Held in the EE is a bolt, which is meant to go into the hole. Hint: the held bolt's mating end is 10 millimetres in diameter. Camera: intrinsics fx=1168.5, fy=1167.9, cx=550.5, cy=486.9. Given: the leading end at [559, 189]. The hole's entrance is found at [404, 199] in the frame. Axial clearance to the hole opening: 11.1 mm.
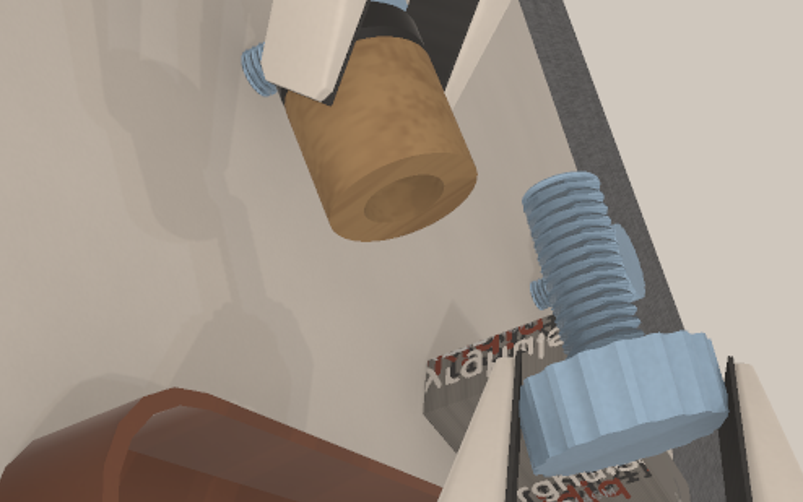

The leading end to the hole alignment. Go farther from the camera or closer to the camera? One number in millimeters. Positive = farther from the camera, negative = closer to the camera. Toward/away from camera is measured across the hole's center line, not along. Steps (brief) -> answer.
Leading end at [559, 189], hole at [404, 199]
Gap along the axis ≈ 11.1 mm
Pushed straight in, it lands at [525, 111]
Its miss has a component of 32.1 px closer to the camera
Scale that way ≈ 3.81 px/mm
Offset = 32.1 / 3.81 = 8.4 mm
Answer: 8.4
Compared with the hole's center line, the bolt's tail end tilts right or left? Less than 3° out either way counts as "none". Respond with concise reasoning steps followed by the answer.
Leading end at [559, 189]
30 mm back along its center line: [627, 426]
If it were straight, that would be at [657, 413]
The difference has a component of 32.4 px left
At about 8.69 px/mm, that's 32.4 / 8.69 = 3.7 mm
Its tail end leans asin(3.7 / 30) = 7° that way, so its leading end points right
Answer: left
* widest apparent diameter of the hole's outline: 85 px
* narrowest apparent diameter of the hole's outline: 39 px
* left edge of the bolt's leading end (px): [521, 201]
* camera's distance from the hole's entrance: 15.7 cm
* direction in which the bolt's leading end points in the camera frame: [-0.26, -0.95, 0.15]
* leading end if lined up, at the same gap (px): [434, 274]
